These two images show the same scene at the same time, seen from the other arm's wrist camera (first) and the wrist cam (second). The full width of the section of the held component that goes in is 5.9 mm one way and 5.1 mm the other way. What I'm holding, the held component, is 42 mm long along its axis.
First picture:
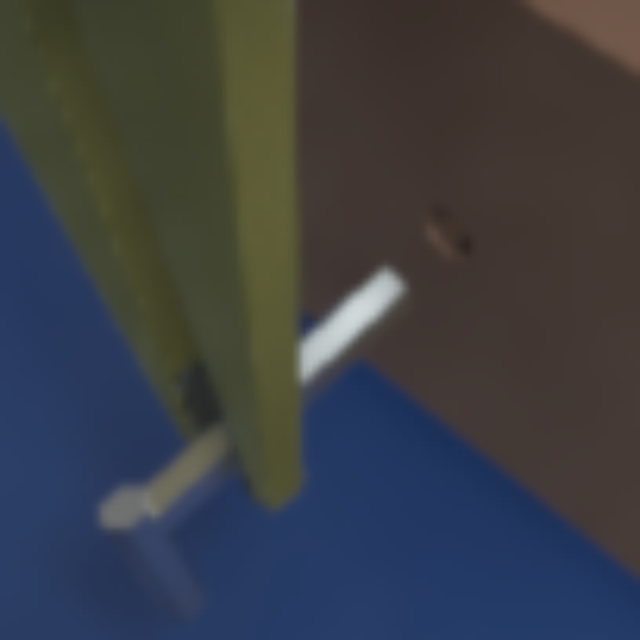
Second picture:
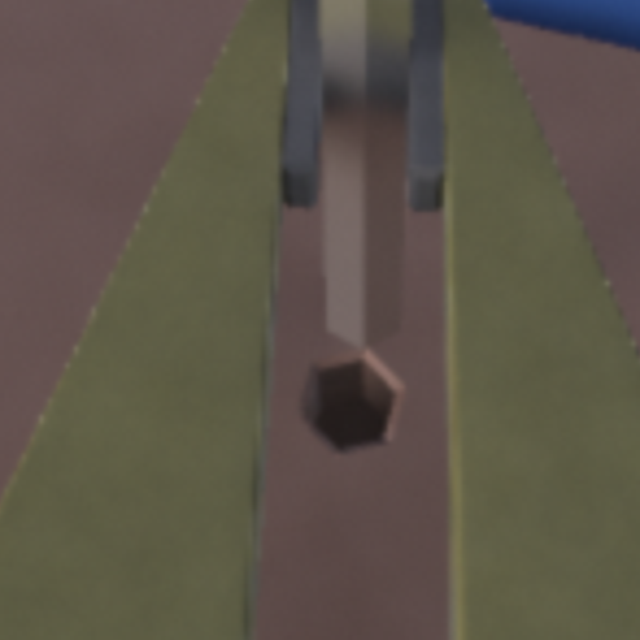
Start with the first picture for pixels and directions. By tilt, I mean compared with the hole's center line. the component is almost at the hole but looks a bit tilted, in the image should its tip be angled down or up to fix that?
its tip should be angled down.
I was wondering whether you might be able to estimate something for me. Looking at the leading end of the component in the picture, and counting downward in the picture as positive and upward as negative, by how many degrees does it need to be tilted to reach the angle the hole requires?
+5°
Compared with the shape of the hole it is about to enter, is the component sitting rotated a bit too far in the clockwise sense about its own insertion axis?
No
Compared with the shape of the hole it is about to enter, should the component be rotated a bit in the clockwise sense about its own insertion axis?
Yes
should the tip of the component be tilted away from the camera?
yes
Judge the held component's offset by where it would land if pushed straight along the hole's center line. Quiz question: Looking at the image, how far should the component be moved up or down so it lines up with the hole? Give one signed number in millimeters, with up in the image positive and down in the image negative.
+1.4 mm
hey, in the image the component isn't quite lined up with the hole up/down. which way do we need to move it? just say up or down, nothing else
up
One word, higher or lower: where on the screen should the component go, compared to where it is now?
higher
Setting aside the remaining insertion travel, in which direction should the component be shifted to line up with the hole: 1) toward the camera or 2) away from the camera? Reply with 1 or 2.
1
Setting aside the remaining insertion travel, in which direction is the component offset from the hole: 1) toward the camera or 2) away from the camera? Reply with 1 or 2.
2
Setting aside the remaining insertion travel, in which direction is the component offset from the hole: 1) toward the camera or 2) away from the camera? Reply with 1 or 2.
2
